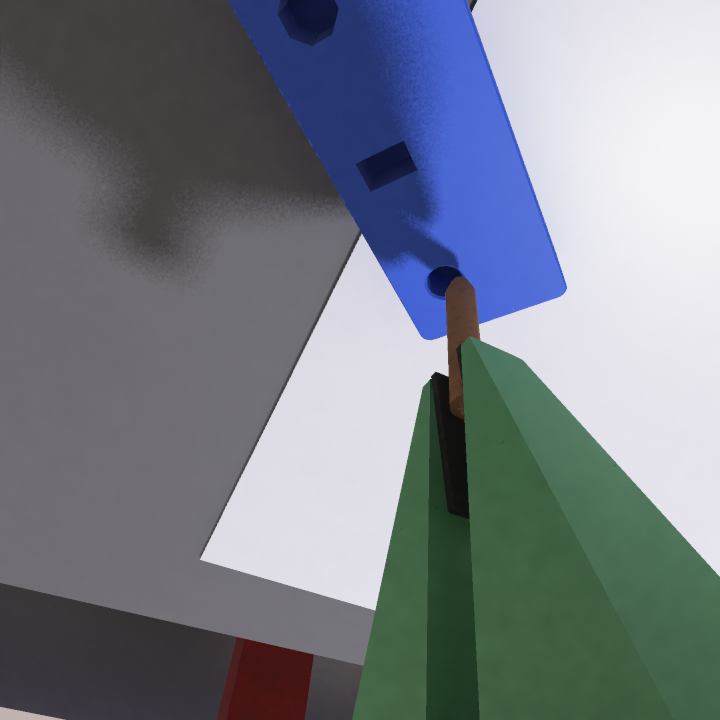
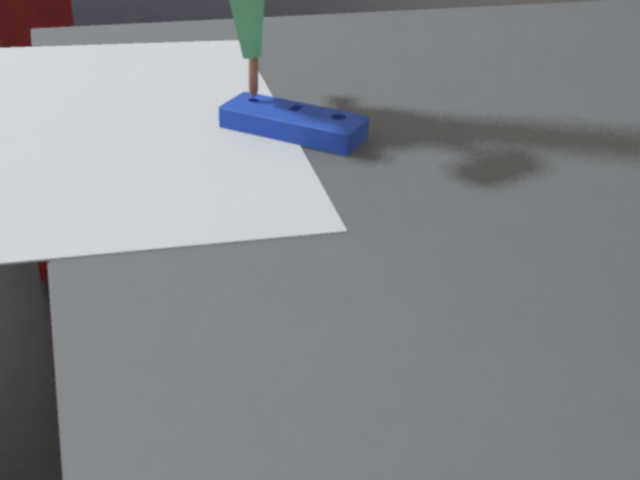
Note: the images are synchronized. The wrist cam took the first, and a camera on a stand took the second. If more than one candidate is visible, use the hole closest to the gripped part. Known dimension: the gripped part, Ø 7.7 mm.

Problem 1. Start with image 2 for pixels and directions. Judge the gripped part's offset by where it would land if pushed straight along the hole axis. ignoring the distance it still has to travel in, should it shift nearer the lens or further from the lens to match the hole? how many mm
further from the lens, 4.7 mm
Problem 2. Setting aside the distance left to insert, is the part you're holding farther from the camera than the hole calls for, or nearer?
Nearer
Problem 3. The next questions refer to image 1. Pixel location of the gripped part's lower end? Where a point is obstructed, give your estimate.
(459, 283)
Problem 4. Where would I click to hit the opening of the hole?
(445, 282)
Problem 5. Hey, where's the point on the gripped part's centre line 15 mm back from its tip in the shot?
(462, 317)
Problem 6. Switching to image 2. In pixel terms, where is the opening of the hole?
(254, 99)
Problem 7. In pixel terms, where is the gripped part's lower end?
(253, 95)
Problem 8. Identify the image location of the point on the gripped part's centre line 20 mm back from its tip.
(253, 71)
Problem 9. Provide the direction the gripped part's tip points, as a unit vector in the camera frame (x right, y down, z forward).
[-0.04, 0.87, 0.49]
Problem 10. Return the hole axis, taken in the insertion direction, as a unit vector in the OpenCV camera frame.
[-0.04, 0.87, 0.50]
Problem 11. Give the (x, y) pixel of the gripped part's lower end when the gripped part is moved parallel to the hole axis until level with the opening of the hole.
(253, 101)
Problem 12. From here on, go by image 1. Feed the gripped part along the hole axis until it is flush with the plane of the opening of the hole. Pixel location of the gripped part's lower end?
(458, 273)
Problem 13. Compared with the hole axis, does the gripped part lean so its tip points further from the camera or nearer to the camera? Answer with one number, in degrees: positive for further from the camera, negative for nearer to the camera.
-0.4
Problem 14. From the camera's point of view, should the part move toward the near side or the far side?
Toward the far side.
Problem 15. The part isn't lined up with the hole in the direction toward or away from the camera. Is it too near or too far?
Too near
